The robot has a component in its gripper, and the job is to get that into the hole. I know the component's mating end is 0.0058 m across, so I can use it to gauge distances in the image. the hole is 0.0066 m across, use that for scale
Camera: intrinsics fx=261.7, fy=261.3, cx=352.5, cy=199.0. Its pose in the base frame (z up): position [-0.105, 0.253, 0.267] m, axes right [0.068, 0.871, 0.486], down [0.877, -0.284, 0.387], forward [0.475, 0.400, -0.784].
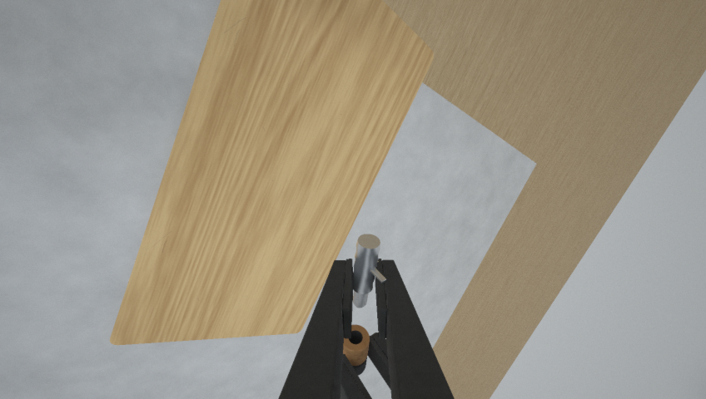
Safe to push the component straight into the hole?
Not yet. Swing the component's rear end 2 degrees left, pivoting on its tip. Move the component 3 mm farther from the camera. Then slide it straight in.
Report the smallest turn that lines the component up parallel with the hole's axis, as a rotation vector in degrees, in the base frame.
[0, -1, 2]
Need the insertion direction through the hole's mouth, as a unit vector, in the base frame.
[0.99, -0.08, -0.10]
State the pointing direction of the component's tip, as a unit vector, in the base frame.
[0.99, -0.11, -0.12]
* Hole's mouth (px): (355, 337)
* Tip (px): (359, 303)
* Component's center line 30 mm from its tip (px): (367, 247)
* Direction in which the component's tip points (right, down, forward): [-0.09, 0.85, 0.52]
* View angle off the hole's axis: 31 degrees
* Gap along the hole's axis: 28 mm
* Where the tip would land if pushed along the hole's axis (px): (355, 342)
